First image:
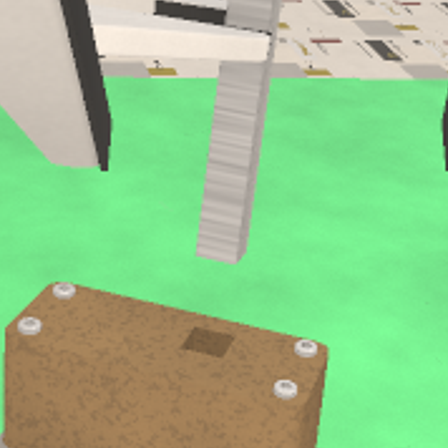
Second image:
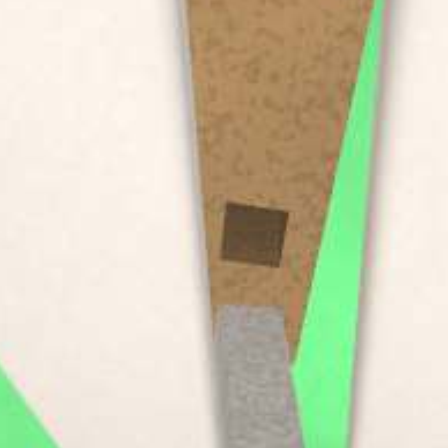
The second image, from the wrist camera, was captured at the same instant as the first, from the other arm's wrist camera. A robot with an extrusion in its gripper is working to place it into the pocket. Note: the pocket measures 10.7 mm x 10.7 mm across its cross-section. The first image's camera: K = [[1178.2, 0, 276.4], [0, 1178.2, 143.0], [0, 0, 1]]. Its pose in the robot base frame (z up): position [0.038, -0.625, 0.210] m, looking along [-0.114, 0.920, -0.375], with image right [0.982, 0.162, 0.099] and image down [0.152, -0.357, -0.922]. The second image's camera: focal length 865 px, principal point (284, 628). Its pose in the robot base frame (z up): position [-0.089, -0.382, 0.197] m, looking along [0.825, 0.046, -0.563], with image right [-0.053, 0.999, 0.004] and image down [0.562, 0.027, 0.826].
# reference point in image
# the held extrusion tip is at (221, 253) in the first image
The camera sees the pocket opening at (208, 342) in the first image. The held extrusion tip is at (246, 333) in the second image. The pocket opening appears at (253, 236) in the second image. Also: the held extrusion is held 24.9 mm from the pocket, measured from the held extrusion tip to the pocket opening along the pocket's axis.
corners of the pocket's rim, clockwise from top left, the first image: (195, 326), (235, 336), (222, 358), (180, 347)
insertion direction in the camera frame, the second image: [0.00, -0.83, 0.56]
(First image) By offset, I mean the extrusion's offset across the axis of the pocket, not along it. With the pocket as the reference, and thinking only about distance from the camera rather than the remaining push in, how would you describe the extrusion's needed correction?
Further from the camera
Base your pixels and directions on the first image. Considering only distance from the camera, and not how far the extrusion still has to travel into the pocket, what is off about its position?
It is too close to the camera
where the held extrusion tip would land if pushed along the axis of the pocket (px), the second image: (249, 242)
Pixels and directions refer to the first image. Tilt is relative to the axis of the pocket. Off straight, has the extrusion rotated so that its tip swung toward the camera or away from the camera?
Toward the camera
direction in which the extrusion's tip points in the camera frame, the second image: [-0.11, -0.84, 0.54]
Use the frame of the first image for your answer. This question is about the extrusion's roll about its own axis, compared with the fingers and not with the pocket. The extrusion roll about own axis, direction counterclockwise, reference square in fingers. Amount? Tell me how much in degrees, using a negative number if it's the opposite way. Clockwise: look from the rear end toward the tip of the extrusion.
-8
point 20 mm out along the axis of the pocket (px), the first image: (215, 269)
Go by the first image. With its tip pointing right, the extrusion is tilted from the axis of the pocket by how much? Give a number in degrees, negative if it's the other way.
-2
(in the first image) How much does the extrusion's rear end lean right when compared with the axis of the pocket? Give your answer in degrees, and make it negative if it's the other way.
2
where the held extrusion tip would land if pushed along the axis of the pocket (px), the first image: (212, 344)
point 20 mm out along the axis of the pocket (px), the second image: (251, 307)
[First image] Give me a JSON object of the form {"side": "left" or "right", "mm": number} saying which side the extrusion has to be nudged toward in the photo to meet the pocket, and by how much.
{"side": "left", "mm": 1.1}
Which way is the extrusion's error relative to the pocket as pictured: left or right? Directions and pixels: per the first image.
Right
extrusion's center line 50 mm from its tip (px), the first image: (249, 45)
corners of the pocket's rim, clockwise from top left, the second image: (226, 201), (289, 211), (279, 268), (219, 259)
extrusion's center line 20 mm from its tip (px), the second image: (258, 423)
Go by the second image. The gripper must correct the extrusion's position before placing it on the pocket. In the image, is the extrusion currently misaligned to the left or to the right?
To the left
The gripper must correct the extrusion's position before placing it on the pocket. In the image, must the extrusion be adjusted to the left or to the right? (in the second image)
To the right
